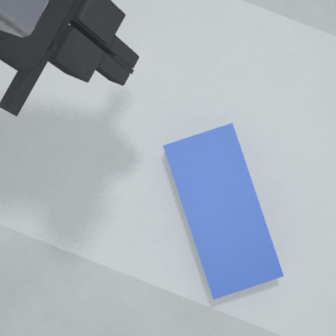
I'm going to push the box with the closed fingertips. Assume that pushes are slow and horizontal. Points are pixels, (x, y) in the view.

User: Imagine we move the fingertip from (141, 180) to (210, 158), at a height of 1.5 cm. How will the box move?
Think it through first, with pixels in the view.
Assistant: In the view, it goes mostly right.
The center of mass is at (221, 210).
The push's line passes above the center of mass.
Pushing right, above the center of mass, turns it clockwise.
Answer: It slides, and turns clockwise by about 30° (seen from above).
